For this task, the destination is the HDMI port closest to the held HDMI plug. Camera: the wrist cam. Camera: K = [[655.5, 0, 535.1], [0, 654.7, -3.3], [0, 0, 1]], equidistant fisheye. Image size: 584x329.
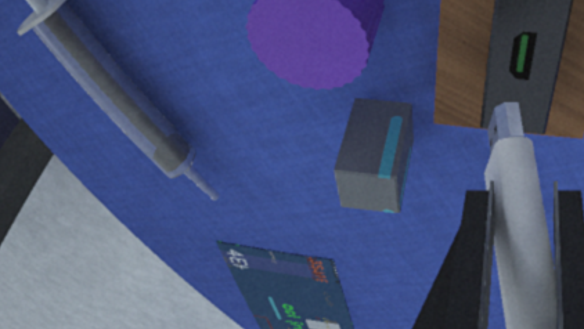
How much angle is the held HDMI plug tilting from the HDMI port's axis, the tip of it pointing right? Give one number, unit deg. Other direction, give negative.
-10.2
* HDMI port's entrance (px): (522, 56)
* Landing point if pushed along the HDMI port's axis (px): (505, 53)
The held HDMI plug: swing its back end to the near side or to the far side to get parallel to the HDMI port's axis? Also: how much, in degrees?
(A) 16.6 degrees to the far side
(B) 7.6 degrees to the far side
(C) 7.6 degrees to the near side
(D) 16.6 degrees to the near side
D
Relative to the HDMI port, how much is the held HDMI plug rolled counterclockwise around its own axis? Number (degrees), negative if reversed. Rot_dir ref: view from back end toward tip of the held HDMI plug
-2.9
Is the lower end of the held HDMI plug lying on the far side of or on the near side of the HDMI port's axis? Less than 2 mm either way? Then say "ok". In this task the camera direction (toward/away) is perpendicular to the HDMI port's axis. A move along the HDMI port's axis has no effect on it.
ok
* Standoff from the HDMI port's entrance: 21.3 mm
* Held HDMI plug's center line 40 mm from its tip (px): (530, 305)
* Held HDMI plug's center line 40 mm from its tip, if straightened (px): (491, 283)
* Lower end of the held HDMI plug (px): (501, 118)
